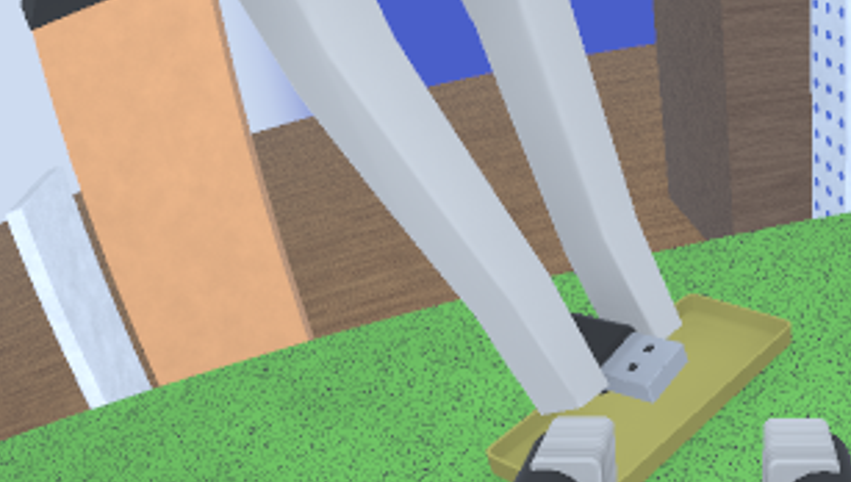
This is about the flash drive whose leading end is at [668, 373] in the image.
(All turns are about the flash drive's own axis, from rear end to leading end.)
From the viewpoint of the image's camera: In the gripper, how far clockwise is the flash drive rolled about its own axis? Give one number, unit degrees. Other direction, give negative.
-11
